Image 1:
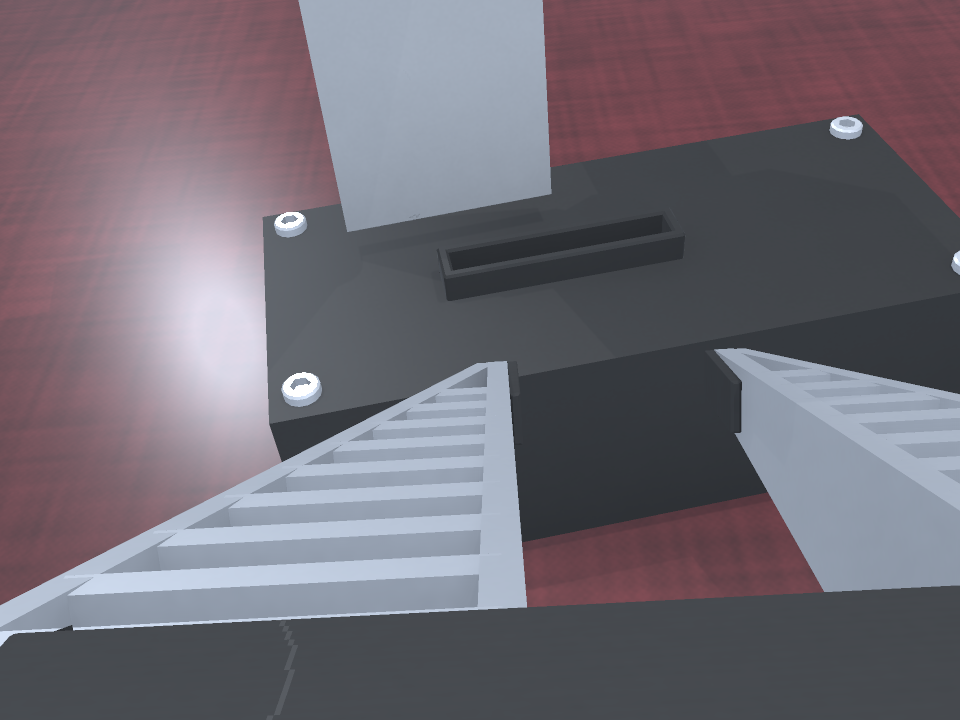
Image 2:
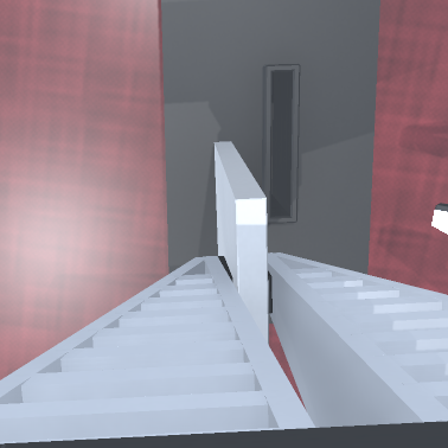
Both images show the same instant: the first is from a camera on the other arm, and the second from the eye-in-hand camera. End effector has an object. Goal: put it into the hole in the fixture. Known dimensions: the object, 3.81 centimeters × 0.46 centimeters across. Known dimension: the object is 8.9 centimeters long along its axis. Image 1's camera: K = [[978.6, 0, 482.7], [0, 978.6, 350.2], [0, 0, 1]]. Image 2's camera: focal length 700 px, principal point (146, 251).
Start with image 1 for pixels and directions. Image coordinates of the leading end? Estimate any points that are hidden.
(448, 207)

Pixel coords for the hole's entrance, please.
(560, 240)

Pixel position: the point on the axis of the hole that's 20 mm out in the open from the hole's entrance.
(556, 139)

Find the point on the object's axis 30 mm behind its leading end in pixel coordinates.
(428, 52)

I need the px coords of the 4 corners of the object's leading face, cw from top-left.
(345, 219), (545, 182), (551, 194), (347, 232)

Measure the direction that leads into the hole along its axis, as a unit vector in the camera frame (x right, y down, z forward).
[0.08, 0.73, 0.68]

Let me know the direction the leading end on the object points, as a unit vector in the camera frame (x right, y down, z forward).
[0.08, 0.75, 0.65]

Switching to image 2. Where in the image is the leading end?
(224, 211)

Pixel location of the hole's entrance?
(281, 146)

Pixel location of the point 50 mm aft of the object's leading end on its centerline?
(236, 257)

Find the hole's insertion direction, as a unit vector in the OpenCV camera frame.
[0.03, -0.25, 0.97]

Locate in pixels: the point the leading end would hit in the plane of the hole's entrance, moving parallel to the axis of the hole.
(224, 210)

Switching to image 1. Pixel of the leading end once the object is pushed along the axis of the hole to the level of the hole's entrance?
(448, 208)

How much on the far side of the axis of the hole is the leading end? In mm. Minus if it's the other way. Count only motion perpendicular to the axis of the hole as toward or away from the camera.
12.7

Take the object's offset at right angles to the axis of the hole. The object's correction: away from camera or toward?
Toward the camera.

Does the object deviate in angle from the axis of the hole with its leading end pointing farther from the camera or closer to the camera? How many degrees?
Closer, 2°

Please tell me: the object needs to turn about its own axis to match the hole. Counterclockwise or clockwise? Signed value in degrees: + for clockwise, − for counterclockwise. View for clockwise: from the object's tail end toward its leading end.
1

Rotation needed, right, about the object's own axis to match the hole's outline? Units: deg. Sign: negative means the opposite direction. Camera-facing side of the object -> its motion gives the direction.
-1

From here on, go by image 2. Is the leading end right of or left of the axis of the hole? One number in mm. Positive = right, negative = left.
-14.9

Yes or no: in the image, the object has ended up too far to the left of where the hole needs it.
Yes
